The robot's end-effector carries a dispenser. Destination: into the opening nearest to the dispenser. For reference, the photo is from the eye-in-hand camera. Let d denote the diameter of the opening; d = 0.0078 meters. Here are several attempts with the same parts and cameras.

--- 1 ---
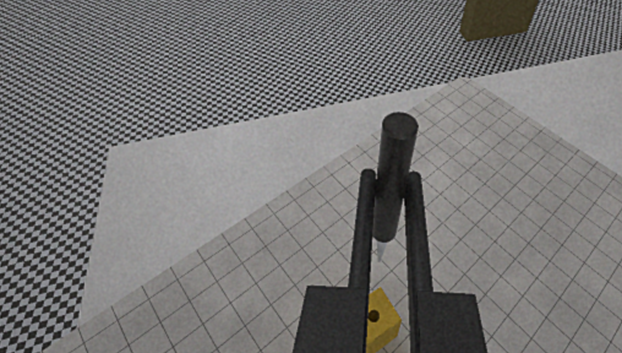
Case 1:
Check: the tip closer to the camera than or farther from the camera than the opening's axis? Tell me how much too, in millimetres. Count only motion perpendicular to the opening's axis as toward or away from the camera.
Farther, 7 mm
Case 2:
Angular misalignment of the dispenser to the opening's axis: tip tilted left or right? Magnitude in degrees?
Left, 1°
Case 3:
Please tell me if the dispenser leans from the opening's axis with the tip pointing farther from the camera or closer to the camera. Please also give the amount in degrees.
Farther, 1°
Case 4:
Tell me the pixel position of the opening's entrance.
(373, 316)
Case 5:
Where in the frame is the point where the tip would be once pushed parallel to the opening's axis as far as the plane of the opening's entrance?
(374, 304)

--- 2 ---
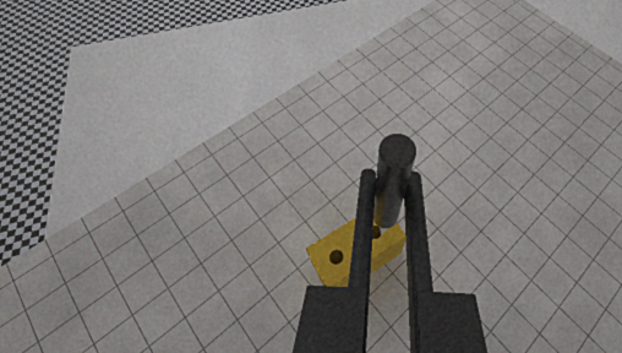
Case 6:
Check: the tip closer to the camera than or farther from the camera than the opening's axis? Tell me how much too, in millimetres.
0 mm
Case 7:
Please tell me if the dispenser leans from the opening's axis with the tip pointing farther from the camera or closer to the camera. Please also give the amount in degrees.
Farther, 3°
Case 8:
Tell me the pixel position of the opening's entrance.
(374, 232)
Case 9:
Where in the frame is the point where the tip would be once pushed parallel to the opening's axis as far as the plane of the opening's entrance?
(382, 233)

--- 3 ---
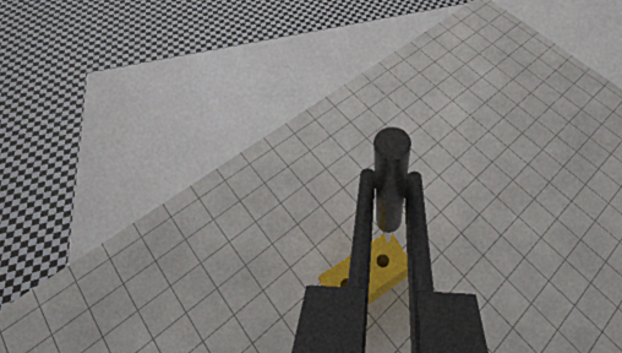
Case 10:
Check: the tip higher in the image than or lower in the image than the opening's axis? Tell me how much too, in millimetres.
Higher, 5 mm
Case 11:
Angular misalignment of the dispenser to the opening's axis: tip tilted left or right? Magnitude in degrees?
Right, 3°
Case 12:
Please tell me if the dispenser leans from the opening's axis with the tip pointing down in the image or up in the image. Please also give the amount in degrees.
0°
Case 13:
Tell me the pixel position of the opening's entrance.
(382, 260)
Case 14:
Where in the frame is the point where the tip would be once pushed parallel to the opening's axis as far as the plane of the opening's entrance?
(385, 251)

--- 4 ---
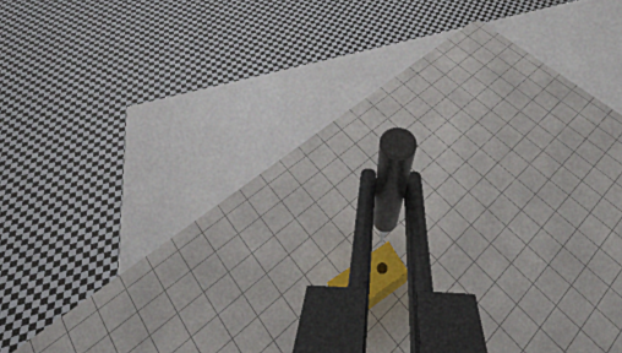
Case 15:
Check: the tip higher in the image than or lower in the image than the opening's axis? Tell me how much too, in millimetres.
0 mm
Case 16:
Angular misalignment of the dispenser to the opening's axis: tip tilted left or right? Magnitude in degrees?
Left, 3°
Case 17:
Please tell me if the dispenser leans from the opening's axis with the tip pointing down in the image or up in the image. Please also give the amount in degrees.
Up, 1°
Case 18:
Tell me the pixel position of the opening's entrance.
(382, 268)
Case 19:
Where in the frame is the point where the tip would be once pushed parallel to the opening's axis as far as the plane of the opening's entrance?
(382, 267)

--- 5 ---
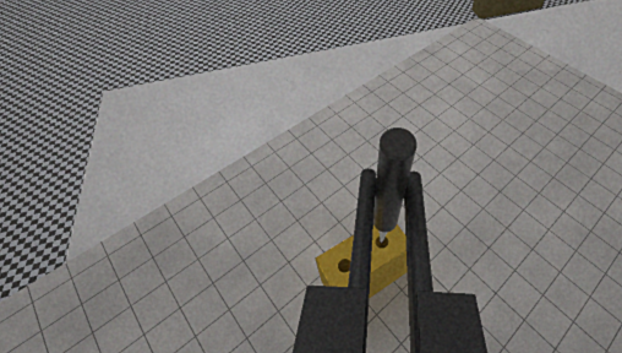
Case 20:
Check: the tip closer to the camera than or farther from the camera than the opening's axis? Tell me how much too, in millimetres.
Closer, 3 mm
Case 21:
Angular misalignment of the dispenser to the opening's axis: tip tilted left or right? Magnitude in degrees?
Left, 3°
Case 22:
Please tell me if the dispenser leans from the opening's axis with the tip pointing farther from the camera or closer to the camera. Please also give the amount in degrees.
Farther, 9°
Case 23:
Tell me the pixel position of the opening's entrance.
(381, 241)
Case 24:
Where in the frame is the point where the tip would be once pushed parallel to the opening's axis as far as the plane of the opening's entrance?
(381, 247)

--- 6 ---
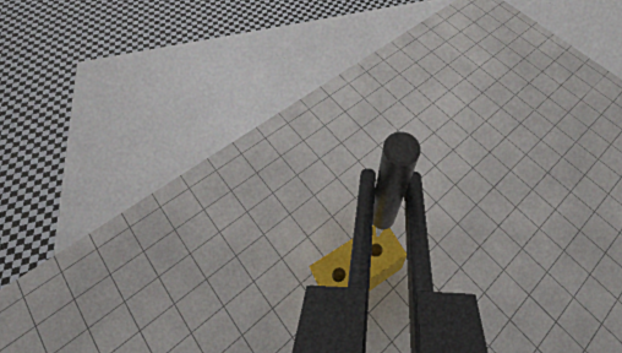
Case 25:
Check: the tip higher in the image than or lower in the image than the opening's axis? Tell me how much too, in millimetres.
Higher, 5 mm
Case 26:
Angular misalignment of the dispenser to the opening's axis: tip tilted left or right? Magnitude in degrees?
Left, 2°
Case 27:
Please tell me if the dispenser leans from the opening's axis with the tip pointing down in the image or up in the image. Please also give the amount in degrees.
Up, 2°
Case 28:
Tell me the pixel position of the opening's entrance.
(376, 250)
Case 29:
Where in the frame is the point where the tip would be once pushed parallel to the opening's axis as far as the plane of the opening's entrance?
(376, 241)

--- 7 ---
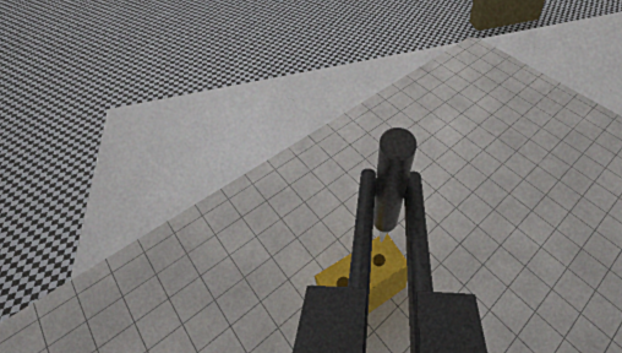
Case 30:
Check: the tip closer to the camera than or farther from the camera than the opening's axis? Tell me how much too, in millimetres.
0 mm
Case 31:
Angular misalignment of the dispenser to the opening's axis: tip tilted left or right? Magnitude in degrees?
Left, 2°
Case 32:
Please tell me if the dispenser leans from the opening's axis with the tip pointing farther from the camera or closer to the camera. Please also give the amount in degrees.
Farther, 11°
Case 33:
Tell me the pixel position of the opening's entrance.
(379, 260)
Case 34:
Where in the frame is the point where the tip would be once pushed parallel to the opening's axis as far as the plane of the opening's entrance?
(381, 259)

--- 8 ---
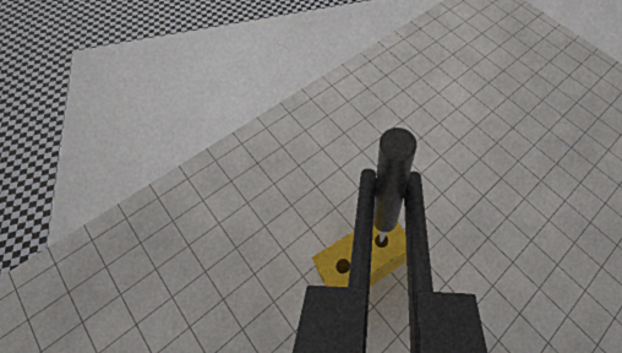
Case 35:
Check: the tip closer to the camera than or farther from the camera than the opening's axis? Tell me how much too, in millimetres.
0 mm
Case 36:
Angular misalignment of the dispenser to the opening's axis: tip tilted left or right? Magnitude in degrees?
0°
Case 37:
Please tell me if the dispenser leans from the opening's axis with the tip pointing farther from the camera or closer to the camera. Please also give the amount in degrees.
0°
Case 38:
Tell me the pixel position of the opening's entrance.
(381, 240)
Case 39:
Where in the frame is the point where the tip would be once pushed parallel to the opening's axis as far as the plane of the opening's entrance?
(381, 240)
